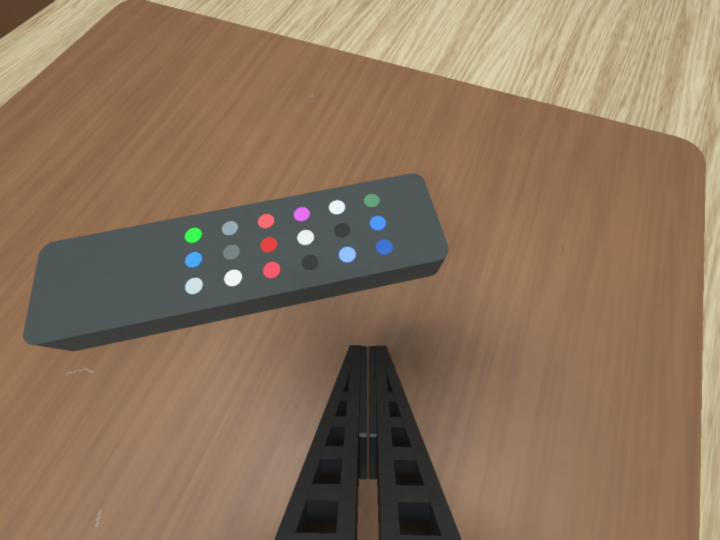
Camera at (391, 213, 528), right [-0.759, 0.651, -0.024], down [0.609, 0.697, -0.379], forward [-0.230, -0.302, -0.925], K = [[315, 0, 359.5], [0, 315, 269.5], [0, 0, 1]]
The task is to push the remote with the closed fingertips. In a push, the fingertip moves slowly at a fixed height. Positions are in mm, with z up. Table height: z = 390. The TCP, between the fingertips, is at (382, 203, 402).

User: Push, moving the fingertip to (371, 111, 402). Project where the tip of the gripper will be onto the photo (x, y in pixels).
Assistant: (259, 197)

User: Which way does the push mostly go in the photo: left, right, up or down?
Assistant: up

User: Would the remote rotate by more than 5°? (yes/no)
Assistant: yes
